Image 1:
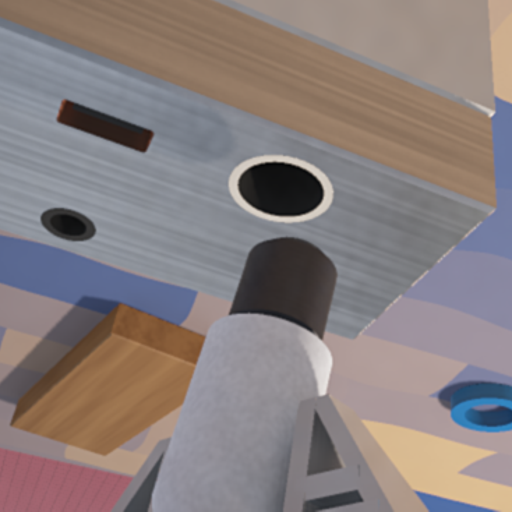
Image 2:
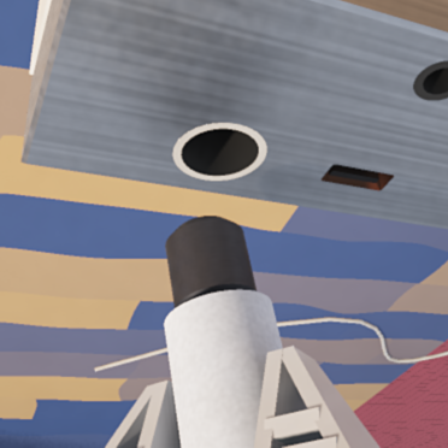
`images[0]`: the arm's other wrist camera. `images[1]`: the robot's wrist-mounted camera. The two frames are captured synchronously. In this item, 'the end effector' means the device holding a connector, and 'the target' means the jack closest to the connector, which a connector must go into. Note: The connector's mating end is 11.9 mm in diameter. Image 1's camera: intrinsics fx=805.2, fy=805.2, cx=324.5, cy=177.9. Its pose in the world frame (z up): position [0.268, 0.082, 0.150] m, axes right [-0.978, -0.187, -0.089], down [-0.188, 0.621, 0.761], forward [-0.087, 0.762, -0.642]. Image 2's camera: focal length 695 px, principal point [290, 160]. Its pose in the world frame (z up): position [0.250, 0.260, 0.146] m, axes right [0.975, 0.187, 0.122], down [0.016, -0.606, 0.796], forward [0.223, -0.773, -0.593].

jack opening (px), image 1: [280, 190]

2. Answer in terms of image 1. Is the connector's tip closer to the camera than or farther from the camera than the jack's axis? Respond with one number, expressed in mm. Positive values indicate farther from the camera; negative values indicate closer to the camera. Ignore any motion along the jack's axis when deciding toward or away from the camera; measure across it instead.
-3

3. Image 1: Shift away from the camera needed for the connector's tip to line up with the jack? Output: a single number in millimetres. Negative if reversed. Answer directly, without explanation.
+3

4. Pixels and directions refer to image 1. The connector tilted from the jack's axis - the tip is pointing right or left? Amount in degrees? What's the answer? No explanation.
6 degrees right

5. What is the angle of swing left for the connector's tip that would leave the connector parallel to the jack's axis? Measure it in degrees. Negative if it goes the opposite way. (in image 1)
+6
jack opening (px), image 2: [220, 153]
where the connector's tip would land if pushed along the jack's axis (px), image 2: [199, 163]
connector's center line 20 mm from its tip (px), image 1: [256, 395]

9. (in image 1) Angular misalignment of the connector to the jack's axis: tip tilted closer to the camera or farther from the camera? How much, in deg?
1 degree farther
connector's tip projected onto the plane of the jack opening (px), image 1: [305, 182]
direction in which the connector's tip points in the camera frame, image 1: [0.20, -0.73, 0.66]
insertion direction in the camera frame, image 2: [-0.12, -0.80, 0.59]
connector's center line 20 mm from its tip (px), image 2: [226, 356]
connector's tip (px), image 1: [295, 256]
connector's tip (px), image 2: [203, 230]

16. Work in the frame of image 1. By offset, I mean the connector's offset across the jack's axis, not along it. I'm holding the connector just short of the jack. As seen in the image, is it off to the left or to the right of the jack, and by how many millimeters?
To the right, 3 mm
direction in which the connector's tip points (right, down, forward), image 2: [-0.23, -0.80, 0.56]
